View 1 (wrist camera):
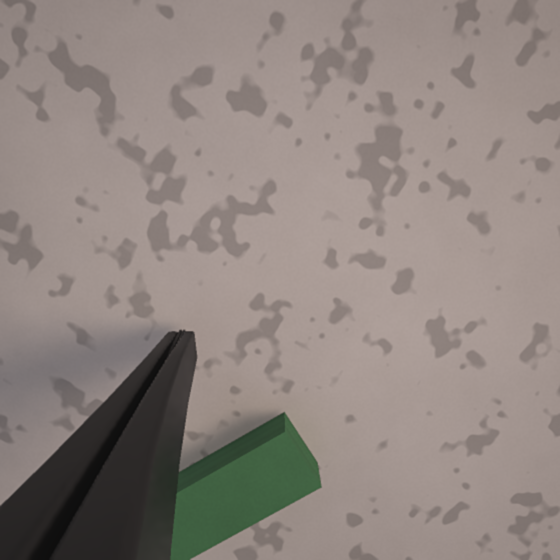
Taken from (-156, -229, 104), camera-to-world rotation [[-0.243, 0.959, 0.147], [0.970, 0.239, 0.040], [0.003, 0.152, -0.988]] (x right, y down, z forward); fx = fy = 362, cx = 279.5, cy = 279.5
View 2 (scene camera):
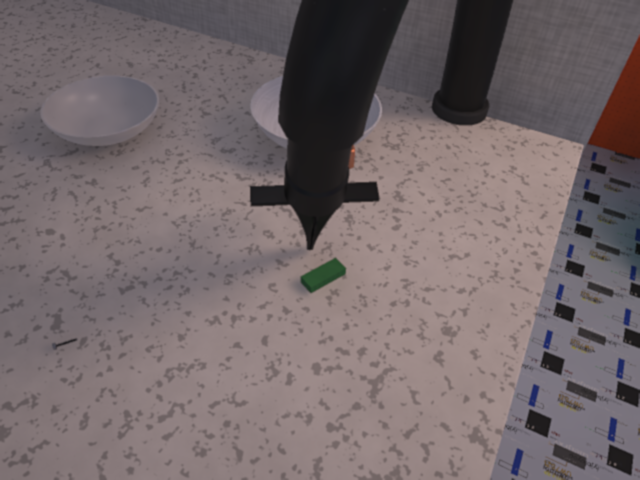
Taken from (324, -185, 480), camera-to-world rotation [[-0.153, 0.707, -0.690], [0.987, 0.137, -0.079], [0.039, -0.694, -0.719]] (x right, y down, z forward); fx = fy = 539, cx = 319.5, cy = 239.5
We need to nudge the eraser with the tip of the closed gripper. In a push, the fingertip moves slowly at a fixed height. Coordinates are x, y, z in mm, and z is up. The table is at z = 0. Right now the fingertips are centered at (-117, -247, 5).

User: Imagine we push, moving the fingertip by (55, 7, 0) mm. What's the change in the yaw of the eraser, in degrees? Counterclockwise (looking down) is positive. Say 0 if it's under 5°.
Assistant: 26

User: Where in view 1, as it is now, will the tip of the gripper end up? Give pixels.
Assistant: (169, 512)

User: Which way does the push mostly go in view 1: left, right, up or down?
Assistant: down
